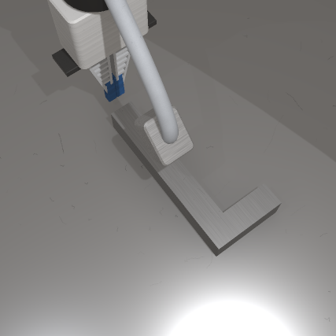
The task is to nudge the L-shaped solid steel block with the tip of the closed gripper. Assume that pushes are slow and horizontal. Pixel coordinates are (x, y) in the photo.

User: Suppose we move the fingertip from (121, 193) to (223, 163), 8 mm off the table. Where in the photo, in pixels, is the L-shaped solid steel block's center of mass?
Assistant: (189, 184)

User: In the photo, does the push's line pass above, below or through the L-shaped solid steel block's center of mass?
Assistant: Above it

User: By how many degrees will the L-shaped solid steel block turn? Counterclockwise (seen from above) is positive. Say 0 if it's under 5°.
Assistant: -41
